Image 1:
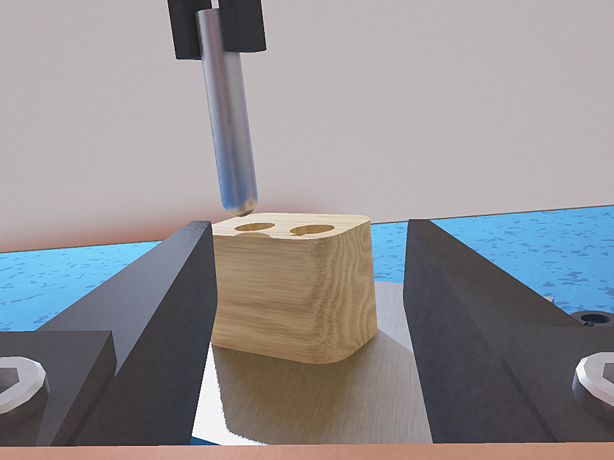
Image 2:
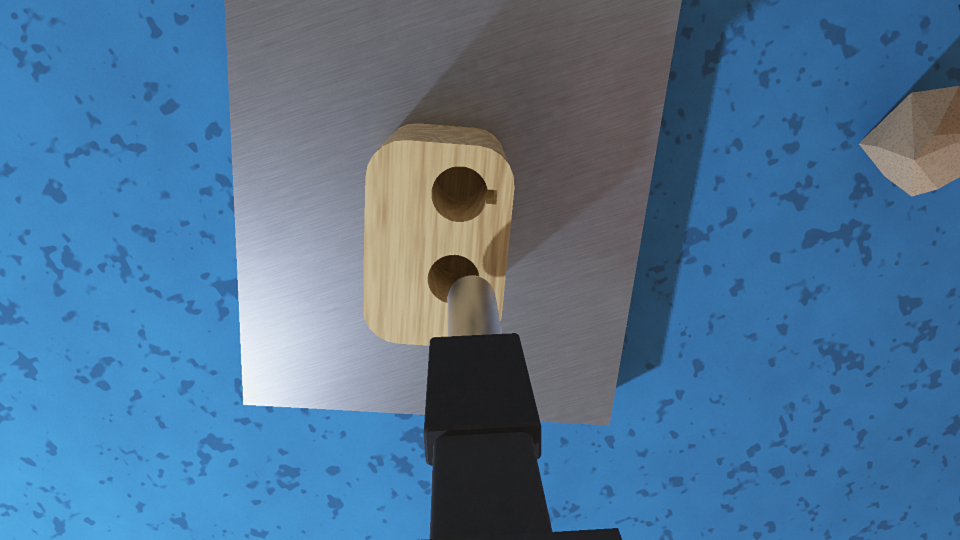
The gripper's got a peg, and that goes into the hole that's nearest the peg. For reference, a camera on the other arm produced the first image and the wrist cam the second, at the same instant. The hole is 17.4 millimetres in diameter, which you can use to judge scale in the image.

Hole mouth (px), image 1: [254, 226]
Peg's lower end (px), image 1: [242, 216]
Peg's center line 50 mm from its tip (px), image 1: [225, 93]
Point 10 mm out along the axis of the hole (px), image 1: [252, 203]
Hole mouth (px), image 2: [453, 279]
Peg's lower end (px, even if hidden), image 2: [470, 290]
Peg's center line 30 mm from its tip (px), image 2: [474, 329]
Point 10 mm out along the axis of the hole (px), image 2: [453, 290]
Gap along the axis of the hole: 5.6 mm
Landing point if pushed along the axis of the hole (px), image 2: [470, 284]
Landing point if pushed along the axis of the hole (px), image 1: [243, 229]
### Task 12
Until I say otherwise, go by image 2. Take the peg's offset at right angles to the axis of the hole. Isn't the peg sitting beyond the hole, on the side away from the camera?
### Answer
Yes
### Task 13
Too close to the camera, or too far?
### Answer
Too far.
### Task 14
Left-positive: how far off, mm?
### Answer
-5.7 mm
